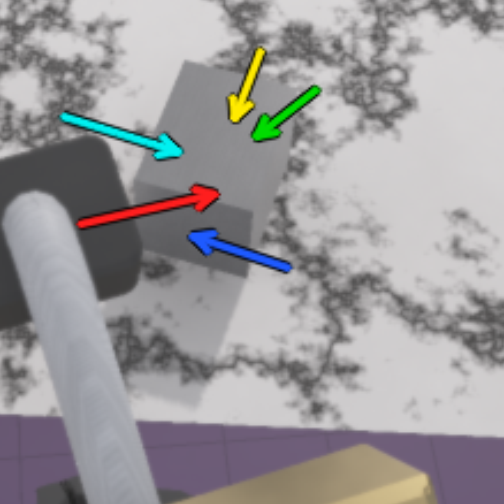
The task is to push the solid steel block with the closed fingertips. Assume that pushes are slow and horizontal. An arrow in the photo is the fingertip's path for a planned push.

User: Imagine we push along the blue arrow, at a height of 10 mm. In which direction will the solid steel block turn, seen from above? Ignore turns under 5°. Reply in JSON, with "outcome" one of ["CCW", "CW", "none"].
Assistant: {"outcome": "CW"}
